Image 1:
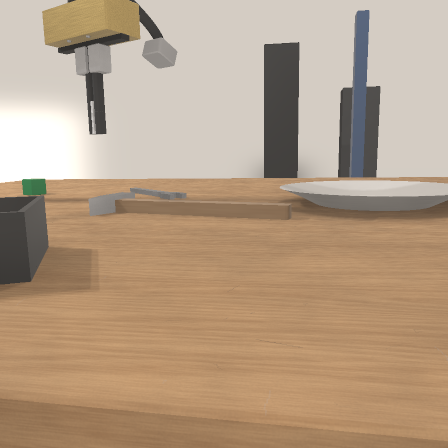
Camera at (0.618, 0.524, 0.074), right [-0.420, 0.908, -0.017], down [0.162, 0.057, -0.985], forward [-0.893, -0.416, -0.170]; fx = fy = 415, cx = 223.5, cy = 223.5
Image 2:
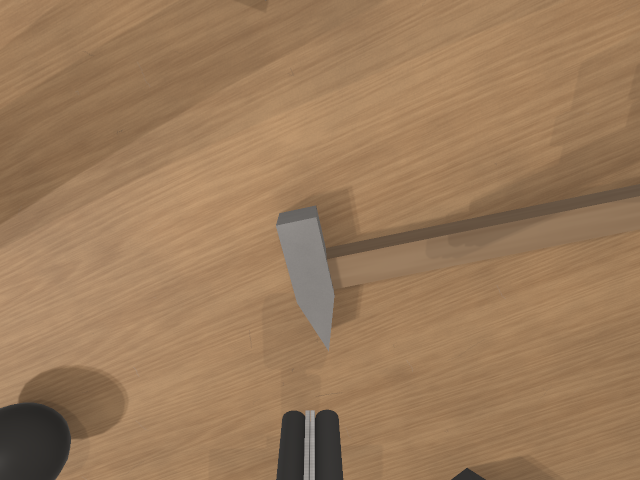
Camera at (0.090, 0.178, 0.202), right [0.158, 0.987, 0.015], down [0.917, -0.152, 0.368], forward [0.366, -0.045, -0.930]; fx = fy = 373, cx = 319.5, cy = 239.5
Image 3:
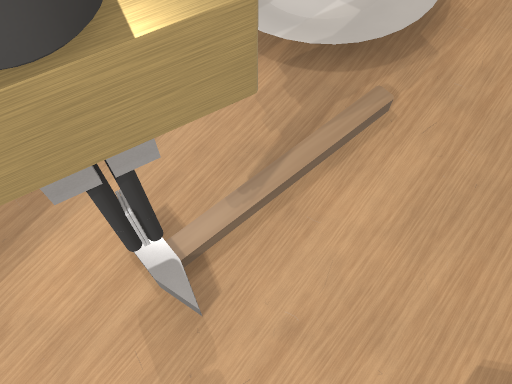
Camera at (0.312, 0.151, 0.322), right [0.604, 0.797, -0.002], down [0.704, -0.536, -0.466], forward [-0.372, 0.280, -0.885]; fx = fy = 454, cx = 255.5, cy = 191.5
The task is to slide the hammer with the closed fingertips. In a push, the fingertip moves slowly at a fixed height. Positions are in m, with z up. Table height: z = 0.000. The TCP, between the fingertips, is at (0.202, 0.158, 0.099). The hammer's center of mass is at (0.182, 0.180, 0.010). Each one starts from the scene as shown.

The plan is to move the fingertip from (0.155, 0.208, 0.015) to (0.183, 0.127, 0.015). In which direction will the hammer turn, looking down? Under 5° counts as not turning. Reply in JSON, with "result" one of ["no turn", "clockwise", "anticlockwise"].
{"result": "anticlockwise"}

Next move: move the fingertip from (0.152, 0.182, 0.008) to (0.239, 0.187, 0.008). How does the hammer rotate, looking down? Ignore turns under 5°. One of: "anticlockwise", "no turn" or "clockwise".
clockwise

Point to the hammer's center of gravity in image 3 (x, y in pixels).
(181, 244)
